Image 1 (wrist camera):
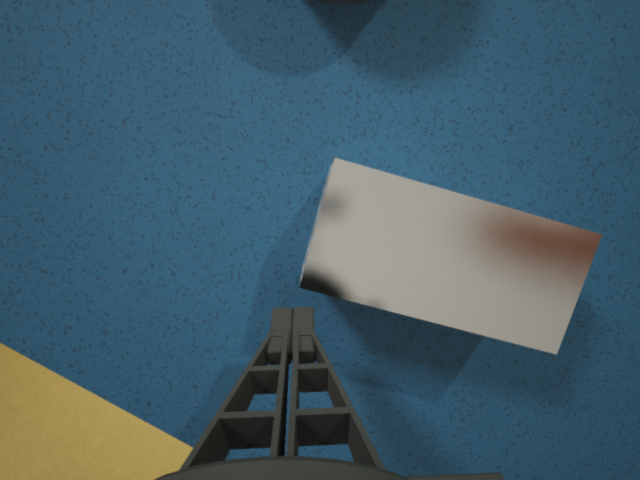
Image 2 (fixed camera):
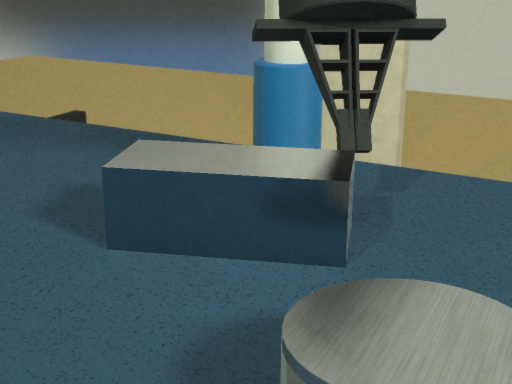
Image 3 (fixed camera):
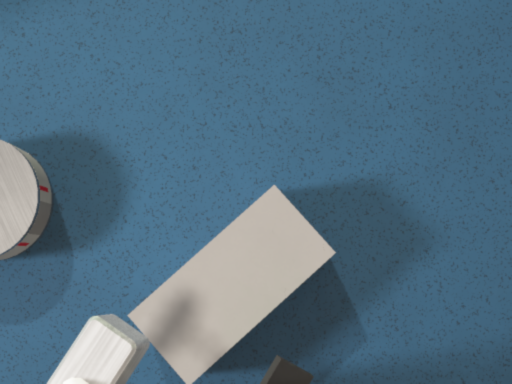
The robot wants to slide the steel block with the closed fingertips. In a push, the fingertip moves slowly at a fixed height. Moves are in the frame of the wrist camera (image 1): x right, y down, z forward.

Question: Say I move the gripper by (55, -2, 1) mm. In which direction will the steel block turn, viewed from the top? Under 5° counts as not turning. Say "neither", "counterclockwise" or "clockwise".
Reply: neither

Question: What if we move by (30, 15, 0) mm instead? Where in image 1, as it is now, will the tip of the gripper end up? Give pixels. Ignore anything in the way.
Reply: (357, 345)

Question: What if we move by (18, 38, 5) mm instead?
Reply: (331, 388)

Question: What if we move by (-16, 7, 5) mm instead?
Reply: (260, 326)
